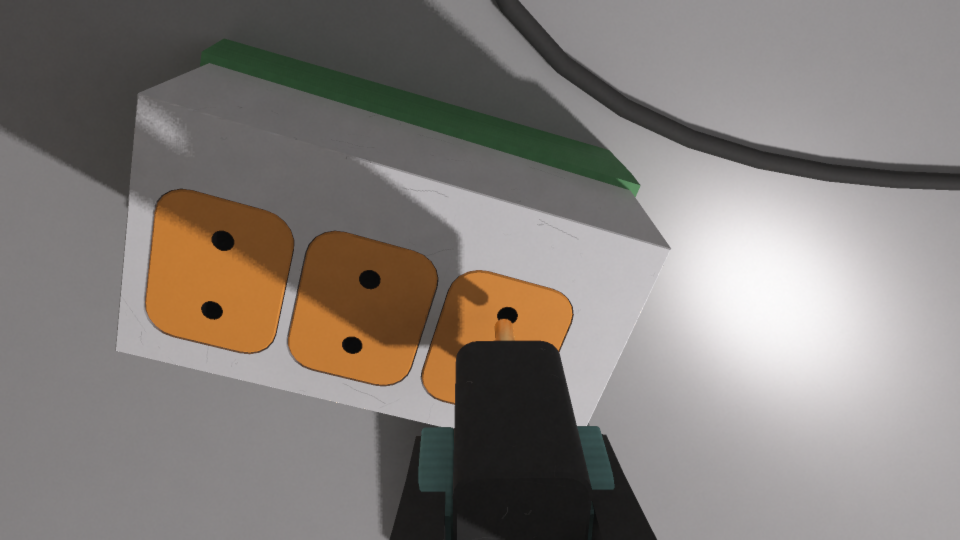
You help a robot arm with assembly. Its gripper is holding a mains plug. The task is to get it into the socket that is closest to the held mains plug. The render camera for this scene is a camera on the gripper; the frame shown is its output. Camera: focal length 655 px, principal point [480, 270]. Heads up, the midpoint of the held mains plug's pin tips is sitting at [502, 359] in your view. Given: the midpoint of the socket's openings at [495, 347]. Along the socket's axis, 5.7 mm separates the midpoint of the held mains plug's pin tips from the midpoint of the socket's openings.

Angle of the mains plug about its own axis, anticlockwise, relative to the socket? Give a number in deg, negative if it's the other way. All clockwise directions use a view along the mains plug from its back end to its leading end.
17
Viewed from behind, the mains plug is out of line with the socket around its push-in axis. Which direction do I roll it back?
Clockwise
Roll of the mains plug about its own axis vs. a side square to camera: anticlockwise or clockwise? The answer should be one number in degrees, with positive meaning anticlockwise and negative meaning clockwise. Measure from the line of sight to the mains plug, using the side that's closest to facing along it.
-6
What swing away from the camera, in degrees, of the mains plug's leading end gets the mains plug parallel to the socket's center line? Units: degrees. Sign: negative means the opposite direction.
0
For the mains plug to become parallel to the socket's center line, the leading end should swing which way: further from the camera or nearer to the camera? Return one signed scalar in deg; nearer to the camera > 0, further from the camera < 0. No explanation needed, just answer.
0
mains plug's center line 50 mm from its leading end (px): [517, 520]
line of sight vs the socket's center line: 33°
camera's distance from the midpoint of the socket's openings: 16.5 cm
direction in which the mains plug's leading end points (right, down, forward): [-0.02, -0.43, 0.90]
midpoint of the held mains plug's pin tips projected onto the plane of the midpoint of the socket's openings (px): [501, 347]
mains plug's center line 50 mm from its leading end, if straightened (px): [517, 520]
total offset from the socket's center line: 1.5 mm
